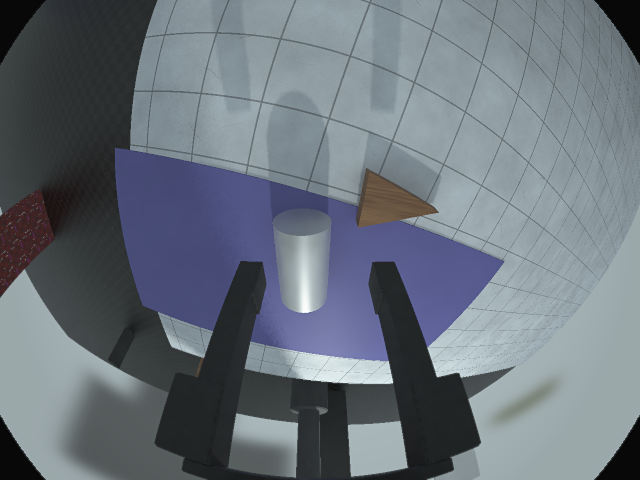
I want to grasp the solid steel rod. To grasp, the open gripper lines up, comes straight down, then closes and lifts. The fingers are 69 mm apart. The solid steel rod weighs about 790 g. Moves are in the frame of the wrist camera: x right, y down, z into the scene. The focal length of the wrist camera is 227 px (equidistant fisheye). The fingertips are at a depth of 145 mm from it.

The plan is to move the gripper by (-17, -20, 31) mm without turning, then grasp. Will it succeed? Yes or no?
Yes
